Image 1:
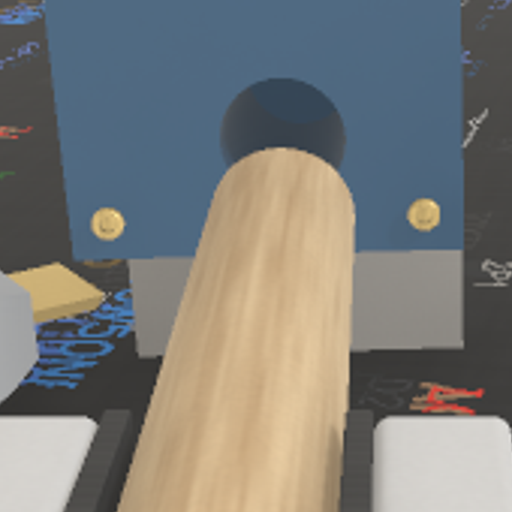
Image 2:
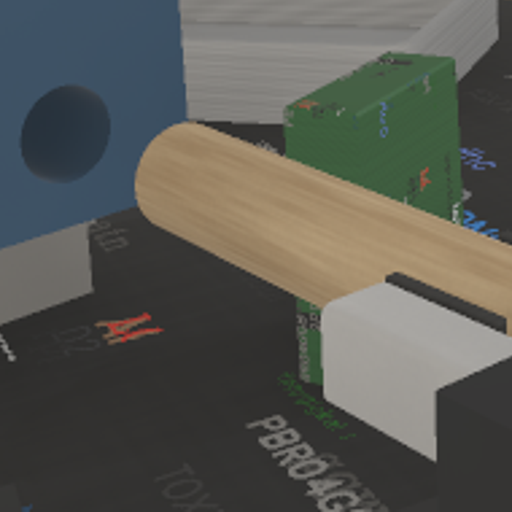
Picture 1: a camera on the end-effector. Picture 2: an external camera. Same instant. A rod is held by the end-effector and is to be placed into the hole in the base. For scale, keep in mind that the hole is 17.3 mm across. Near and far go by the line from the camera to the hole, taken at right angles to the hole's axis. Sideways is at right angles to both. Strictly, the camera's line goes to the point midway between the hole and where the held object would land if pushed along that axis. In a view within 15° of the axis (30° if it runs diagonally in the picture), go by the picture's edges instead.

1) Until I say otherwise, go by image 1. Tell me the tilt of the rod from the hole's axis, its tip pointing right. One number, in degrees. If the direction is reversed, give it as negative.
-1
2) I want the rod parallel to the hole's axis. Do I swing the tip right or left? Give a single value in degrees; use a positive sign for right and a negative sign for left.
+1
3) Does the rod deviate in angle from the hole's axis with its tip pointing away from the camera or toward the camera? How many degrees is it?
toward, 1°
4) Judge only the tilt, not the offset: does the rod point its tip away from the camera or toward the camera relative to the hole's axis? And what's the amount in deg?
toward, 1°
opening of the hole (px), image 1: [282, 140]
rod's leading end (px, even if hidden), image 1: [283, 211]
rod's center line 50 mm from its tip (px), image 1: [252, 400]
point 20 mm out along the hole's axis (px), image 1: [272, 182]
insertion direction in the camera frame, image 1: [0.00, -0.38, 0.92]
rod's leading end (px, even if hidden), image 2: [174, 172]
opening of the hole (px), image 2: [66, 134]
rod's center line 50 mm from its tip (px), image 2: [381, 265]
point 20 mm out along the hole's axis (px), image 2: [125, 159]
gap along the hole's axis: 31.5 mm
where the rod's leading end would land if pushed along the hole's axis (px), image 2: [78, 131]
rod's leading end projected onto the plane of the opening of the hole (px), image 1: [299, 140]
